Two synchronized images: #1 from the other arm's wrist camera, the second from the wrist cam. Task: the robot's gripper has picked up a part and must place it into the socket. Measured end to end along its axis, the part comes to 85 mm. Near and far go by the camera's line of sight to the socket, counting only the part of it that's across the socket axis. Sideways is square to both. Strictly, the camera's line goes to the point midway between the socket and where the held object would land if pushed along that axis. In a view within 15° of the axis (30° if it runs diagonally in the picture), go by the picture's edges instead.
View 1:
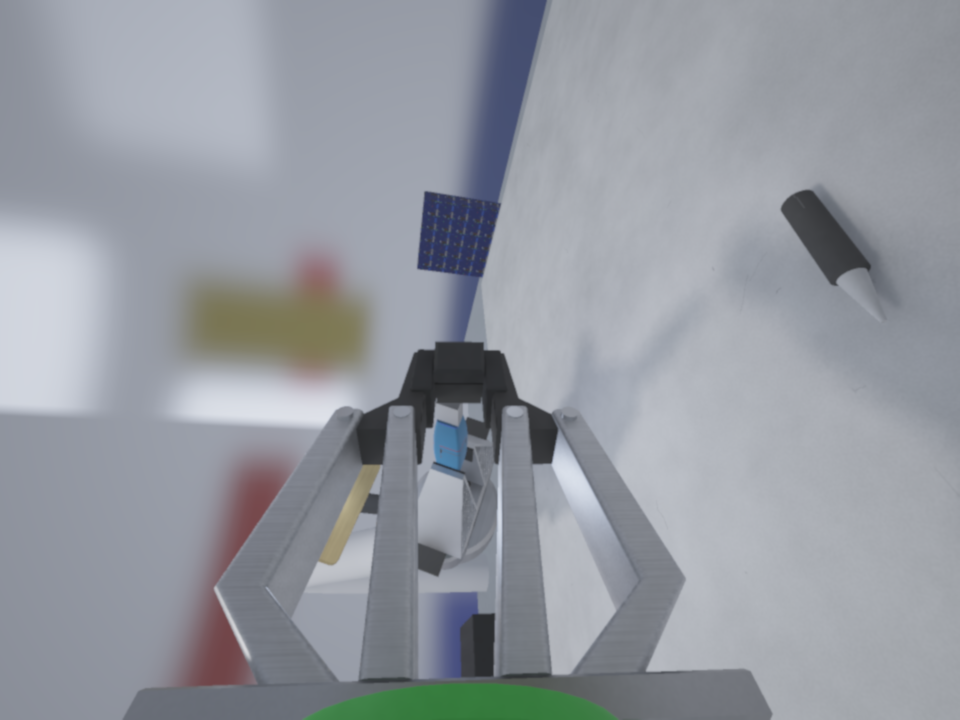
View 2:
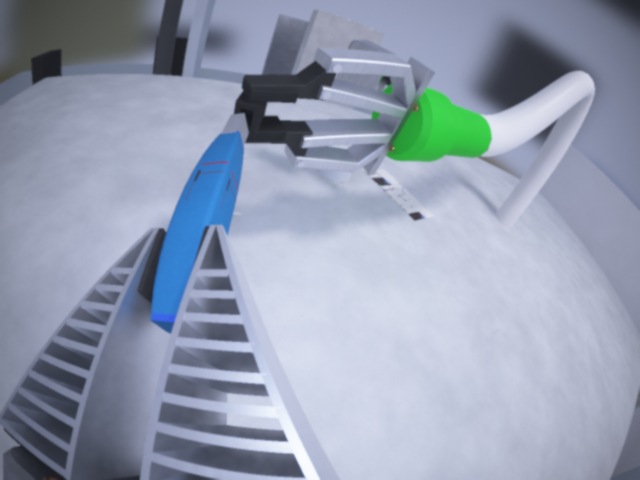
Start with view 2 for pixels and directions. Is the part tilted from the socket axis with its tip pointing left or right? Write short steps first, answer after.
Tip at (240, 123)
50 mm back along its center line: (205, 211)
If it were straight, that would be at (197, 209)
The difference has a component of 8.2 px right
At about 3.38 px/mm, that's 8.2 / 3.38 = 2.4 mm
Its rear end leans asin(2.4 / 50) = 3° that way, so its tip points left
=> Left
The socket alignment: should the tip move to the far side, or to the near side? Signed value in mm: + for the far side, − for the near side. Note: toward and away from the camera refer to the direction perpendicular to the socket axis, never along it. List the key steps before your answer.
View 2: tip at (240, 123), socket at (245, 119)
View 1: tip at (449, 400), socket at (459, 388)
Let g be the gap along the axis, d the offset away from view 2's camera, and s the offset to the right in view 2
s ≈ -1.2 mm
In view 2 it looks 2.6 mm out along the axis: 0.52 g + 0.85 d + 0.01 s = 2.6
In view 1 it looks 4.9 mm out along the axis: 0.44 g - 0.26 d + 0.86 s = 4.9
Solving: g = 11.2 mm, d = -3.8 mm
=> 3.8
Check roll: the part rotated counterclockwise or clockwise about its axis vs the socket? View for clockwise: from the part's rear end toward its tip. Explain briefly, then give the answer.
Across its tip, its midline runs from (234, 124) to (246, 122)
Matched to the socket, that would run from (233, 122) to (246, 124)
So it's rolled about 20° counterclockwise
=> Counterclockwise
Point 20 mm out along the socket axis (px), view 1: (458, 409)
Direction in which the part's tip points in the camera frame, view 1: [0.05, -0.55, -0.84]
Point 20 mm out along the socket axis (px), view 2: (233, 142)
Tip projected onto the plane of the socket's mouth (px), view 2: (246, 111)
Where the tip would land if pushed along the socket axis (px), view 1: (448, 388)
